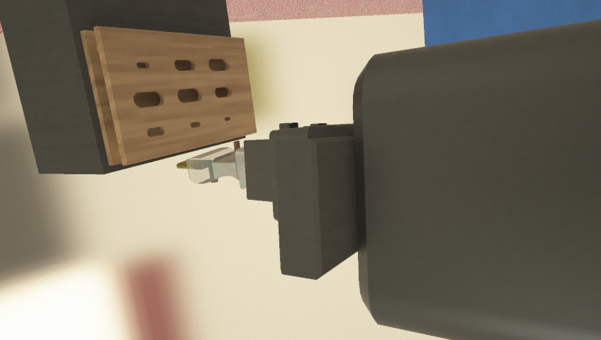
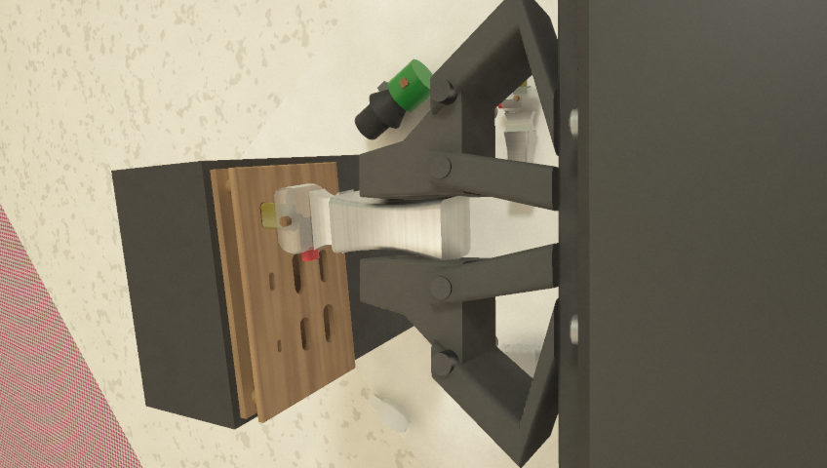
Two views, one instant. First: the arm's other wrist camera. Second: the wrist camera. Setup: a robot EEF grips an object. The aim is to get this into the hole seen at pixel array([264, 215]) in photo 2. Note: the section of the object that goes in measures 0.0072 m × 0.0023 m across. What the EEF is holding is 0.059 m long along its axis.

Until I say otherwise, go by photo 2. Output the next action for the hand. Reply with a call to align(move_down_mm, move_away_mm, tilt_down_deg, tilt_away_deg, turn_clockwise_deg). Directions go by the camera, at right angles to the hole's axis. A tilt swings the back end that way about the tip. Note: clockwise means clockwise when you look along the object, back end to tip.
align(-0.1, 12.6, -4, 2, 2)
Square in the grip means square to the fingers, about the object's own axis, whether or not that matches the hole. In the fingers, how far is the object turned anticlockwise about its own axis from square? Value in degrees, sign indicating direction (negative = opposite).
10
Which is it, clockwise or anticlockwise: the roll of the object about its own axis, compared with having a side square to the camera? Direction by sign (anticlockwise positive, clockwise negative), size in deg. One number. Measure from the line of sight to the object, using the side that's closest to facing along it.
12
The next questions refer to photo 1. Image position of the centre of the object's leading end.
[183, 164]
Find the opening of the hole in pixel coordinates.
[155, 131]
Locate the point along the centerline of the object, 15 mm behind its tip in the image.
[215, 164]
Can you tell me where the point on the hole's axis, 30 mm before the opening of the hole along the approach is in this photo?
[214, 127]
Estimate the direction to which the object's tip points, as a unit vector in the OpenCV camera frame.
[-0.89, -0.02, 0.46]
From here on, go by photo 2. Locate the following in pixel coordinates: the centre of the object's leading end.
[264, 215]
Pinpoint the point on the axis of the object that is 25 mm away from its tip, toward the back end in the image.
[334, 220]
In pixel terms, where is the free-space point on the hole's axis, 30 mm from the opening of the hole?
[342, 213]
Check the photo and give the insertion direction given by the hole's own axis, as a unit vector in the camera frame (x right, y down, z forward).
[-0.86, 0.00, 0.51]
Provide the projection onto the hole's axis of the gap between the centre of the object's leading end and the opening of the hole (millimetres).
13.0
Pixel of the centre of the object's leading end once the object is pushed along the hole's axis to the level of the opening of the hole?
[232, 216]
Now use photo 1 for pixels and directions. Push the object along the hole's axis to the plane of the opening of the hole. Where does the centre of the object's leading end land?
[159, 164]
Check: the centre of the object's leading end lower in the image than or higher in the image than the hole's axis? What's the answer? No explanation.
lower
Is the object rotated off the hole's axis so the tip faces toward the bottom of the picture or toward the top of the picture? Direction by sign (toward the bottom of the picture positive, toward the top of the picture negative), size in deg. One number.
-1
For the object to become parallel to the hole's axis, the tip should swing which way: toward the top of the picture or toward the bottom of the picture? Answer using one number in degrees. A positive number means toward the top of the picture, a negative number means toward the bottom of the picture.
-1
